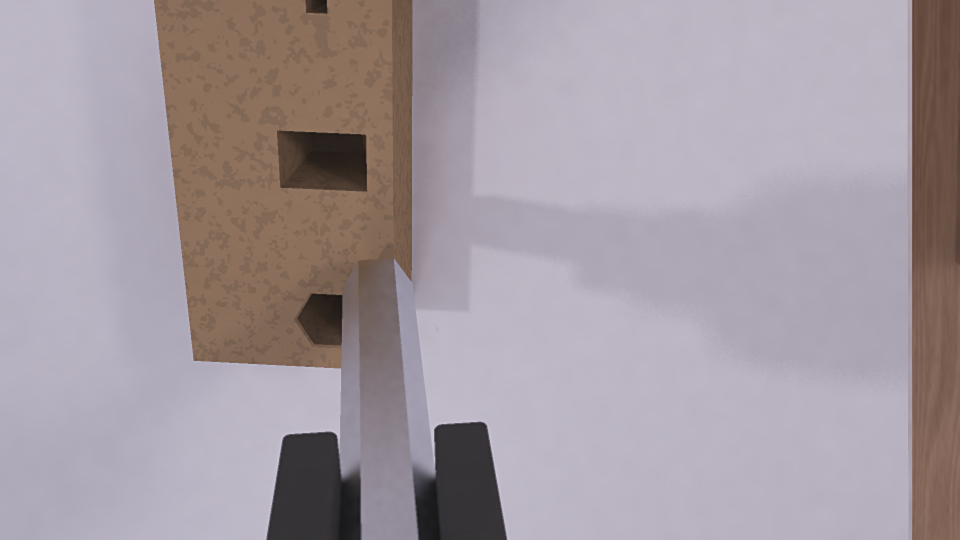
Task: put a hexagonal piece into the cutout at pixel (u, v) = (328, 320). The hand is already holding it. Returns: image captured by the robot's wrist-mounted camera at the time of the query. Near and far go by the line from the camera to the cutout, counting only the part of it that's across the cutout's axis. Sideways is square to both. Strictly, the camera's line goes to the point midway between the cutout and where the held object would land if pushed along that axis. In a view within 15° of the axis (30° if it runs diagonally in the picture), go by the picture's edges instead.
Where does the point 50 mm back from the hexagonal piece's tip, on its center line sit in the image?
(383, 407)
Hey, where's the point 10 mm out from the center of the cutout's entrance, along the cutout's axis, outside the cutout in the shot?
(320, 337)
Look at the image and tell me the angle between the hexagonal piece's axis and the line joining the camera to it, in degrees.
30°
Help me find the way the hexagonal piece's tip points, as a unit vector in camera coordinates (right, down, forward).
[-0.13, -0.48, 0.87]
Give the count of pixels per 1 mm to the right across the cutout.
3.7
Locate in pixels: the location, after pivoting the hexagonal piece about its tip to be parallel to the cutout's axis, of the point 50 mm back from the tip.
(339, 386)
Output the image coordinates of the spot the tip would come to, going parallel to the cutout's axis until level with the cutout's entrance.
(383, 270)
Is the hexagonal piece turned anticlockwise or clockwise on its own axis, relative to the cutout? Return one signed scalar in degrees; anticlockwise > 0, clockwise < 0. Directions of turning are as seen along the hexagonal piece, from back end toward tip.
2
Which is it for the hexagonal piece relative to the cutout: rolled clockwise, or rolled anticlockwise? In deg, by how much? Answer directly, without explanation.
anticlockwise, 2°
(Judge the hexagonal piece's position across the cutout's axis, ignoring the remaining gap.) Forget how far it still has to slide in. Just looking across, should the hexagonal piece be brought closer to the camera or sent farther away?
farther away
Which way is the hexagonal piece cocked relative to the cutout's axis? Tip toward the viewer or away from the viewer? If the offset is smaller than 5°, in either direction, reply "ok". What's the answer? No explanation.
ok
